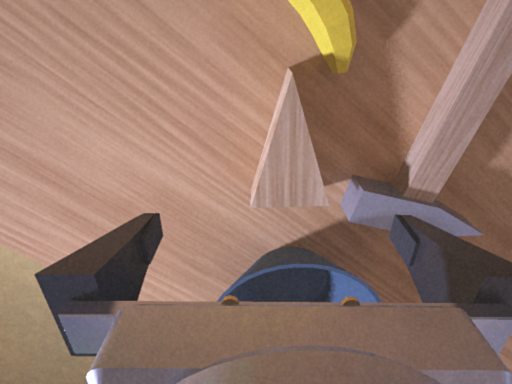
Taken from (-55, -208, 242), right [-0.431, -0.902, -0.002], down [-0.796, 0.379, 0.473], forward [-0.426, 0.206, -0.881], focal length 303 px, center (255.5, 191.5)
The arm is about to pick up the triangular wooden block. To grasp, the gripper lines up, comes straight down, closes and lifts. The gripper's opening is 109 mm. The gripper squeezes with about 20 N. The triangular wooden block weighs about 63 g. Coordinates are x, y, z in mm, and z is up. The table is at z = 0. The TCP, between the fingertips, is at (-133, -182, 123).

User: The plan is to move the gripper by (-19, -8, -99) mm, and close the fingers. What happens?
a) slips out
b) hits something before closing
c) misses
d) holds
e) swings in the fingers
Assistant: d

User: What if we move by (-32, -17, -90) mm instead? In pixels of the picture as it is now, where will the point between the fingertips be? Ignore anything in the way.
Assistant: (306, 181)

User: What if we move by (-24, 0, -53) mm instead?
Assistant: (286, 207)
